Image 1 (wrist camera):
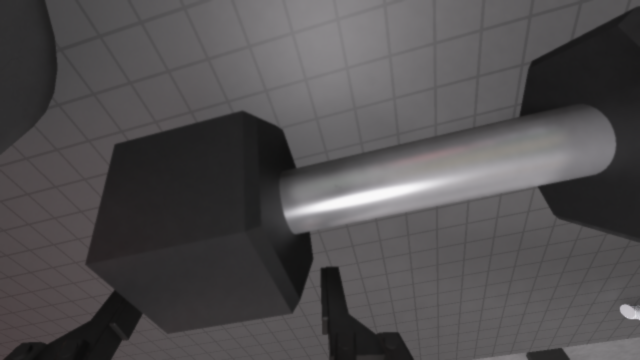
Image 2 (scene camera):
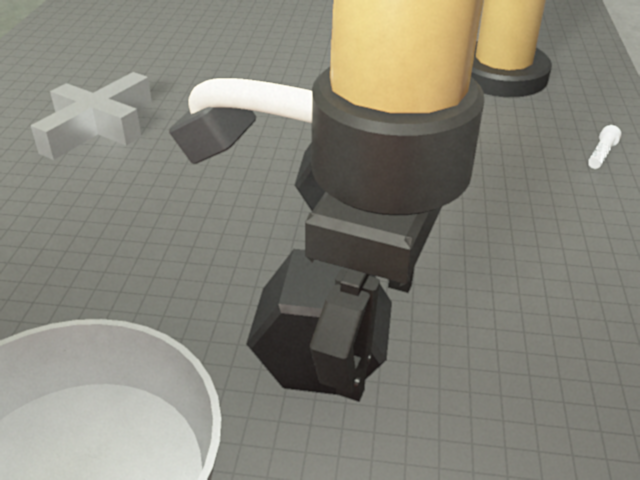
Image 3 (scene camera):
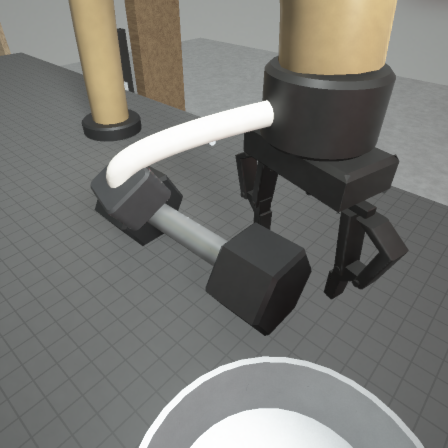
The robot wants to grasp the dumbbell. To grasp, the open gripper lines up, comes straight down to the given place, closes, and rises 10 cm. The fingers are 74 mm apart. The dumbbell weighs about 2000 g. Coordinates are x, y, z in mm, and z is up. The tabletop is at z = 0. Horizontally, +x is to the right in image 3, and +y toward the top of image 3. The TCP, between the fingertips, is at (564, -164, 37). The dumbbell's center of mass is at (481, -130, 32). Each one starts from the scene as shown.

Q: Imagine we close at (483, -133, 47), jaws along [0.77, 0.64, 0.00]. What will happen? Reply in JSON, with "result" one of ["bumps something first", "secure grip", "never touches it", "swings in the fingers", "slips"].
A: {"result": "never touches it"}

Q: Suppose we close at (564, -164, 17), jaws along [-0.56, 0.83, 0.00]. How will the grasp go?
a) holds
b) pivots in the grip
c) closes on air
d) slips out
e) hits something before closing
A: d
